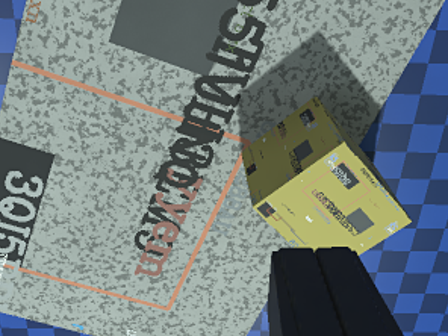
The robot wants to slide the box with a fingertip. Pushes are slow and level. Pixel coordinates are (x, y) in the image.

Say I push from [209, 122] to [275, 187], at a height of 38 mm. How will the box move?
It slides, and turns counterclockwise by about 20° (seen from above).
